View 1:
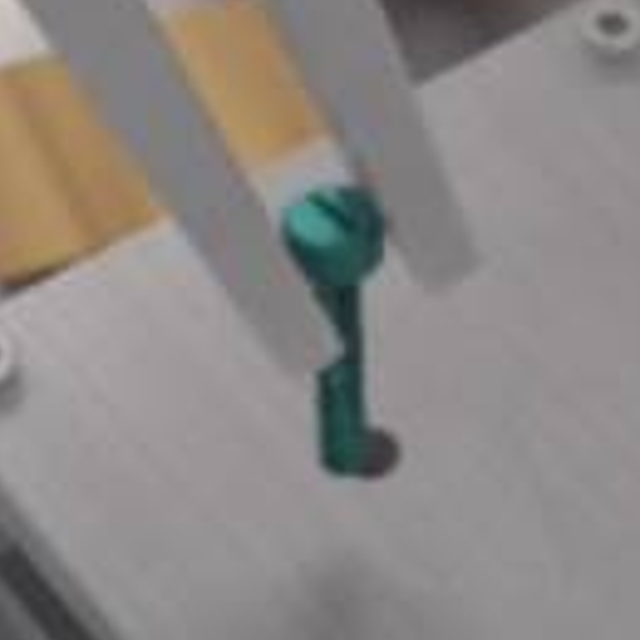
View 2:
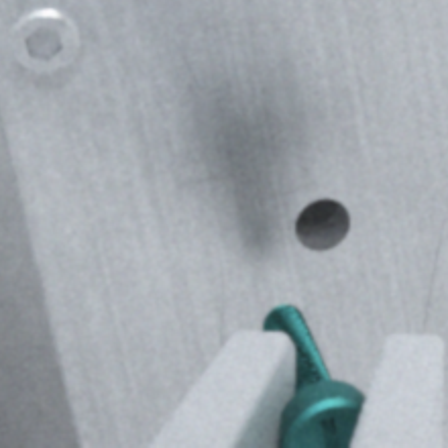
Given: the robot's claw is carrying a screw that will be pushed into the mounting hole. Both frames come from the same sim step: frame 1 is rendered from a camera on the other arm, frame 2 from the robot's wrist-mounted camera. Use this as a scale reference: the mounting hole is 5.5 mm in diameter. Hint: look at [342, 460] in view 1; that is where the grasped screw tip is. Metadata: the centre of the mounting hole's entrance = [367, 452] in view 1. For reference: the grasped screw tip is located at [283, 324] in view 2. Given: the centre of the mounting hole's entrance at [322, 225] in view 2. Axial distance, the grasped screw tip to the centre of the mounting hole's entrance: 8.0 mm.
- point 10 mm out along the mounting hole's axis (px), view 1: [370, 375]
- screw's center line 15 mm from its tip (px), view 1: [336, 318]
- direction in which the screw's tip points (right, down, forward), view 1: [0.04, 0.67, 0.74]
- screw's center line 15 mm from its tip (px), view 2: [310, 393]
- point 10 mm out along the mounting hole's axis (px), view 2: [340, 274]
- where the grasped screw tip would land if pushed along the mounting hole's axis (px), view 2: [272, 281]
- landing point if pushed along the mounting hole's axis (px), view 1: [340, 521]
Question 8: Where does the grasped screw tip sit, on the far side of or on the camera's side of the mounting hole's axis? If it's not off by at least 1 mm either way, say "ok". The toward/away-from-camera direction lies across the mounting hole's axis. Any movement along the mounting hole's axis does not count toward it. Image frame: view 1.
camera's side
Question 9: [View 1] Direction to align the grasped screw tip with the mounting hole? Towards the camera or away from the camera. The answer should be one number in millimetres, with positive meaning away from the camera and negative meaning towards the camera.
7.0
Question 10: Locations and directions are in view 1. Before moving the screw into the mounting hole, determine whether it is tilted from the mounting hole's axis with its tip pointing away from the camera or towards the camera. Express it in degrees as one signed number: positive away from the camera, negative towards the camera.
-8
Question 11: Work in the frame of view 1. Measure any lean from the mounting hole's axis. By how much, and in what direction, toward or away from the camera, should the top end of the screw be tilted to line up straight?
8° toward the camera
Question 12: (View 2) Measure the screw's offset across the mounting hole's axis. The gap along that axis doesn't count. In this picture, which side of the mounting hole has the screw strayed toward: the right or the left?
It has strayed toward the left.
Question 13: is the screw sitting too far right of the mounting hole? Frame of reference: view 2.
no
